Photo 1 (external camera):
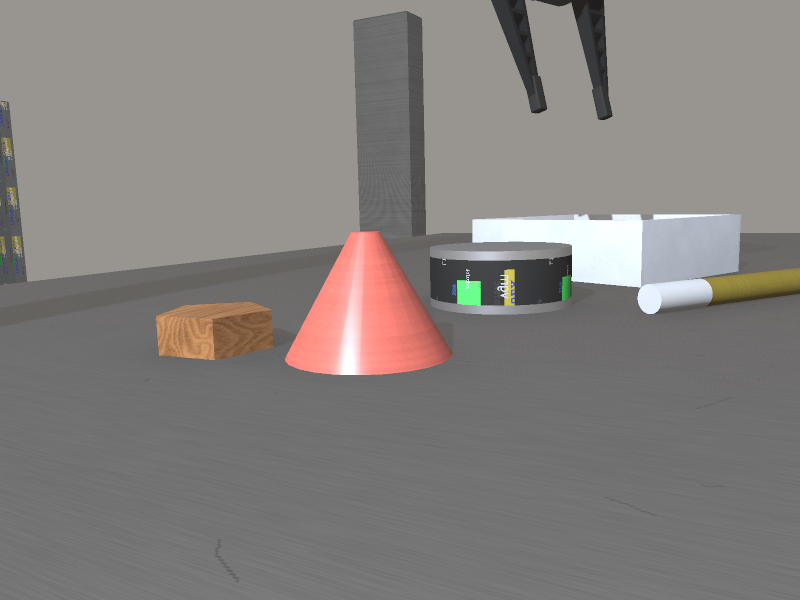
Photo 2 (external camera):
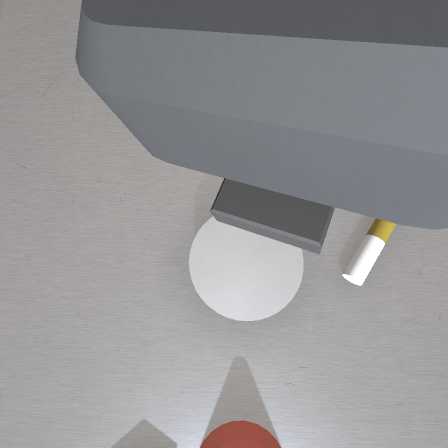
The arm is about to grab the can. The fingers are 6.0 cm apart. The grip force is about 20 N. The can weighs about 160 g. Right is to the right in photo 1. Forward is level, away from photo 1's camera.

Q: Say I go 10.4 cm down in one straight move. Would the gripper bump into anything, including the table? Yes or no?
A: Yes
